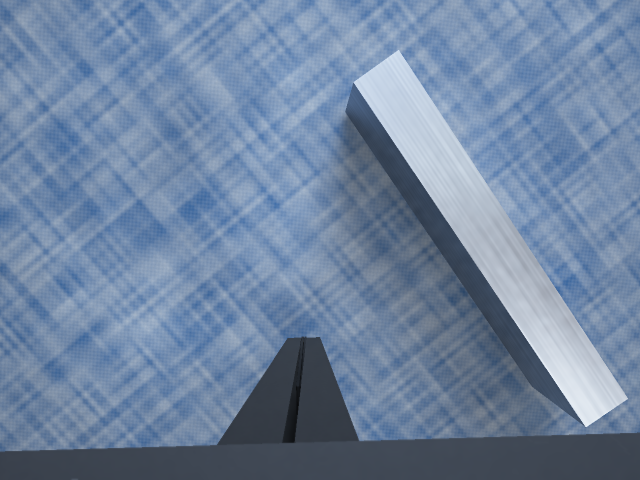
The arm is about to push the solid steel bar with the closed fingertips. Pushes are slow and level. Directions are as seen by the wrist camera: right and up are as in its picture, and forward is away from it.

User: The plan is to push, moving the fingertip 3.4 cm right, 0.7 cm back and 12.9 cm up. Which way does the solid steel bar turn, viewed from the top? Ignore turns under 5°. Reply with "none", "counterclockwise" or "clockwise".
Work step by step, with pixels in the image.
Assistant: The push goes from (304, 347) to (394, 9).
In the image, it goes mostly up.
The center of mass is at (475, 244). Projected to the push's height, it's at (468, 243).
The push's line passes left of the center of mass.
Pushing up, left of the center of mass, turns it clockwise.
Answer: clockwise
